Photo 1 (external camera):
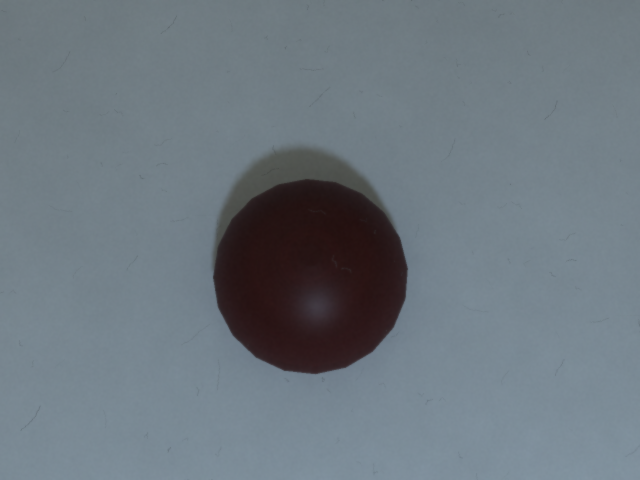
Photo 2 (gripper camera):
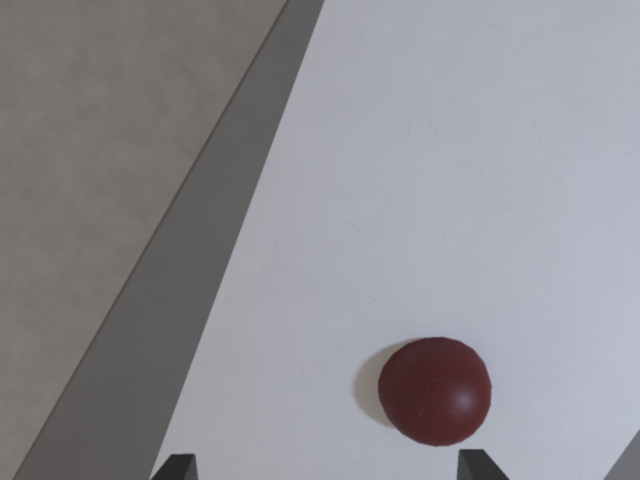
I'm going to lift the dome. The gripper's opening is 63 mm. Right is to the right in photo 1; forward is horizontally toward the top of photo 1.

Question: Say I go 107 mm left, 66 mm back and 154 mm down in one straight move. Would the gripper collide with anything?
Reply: Yes
